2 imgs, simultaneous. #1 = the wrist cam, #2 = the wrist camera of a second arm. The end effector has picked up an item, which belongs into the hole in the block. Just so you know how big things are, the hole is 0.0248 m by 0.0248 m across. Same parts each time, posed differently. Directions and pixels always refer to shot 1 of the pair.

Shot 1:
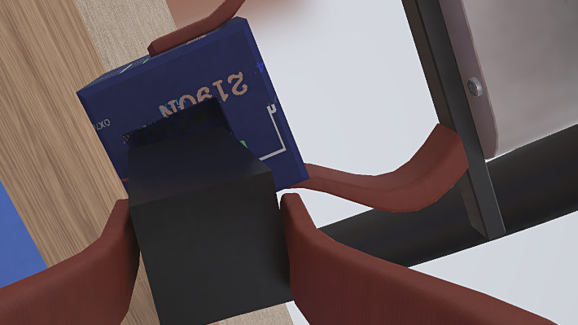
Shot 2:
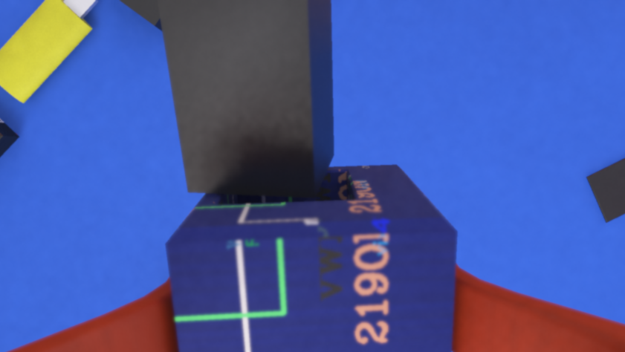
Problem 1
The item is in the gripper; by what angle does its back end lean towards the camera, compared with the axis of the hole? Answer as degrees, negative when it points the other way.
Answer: 4

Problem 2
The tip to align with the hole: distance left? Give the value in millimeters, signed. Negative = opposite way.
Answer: -0.3

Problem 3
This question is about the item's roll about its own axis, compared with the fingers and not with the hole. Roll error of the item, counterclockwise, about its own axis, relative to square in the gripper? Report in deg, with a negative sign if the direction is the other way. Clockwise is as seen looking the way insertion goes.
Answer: 11

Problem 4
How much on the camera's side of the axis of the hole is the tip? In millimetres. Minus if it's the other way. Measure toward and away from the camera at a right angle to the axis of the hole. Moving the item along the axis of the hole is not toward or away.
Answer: -5.1

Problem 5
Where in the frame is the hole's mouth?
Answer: (190, 161)

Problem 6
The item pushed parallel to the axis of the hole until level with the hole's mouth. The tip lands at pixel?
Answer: (187, 180)

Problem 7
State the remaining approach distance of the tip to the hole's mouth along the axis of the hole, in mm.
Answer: 2.2 mm

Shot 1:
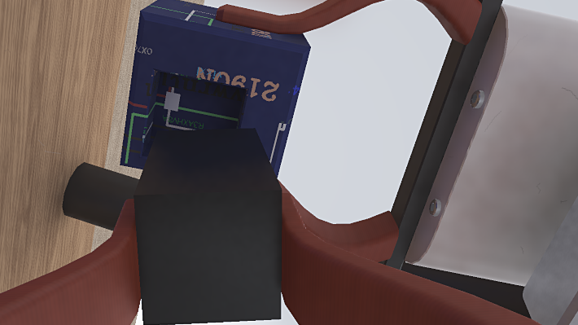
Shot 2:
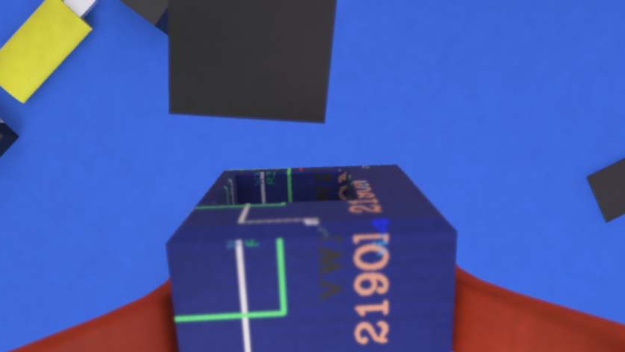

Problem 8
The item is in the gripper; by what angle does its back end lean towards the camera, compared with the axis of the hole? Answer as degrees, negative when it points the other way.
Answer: 7

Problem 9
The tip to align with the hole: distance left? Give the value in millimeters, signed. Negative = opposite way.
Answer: 6.9

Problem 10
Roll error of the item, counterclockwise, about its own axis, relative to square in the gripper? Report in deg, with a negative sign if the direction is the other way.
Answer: 0

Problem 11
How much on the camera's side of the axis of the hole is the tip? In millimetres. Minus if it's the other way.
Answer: -6.7

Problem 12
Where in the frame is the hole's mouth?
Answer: (192, 124)

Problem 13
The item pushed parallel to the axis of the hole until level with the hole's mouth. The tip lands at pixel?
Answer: (212, 152)

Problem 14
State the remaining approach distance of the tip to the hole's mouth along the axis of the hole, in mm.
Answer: 16.1 mm
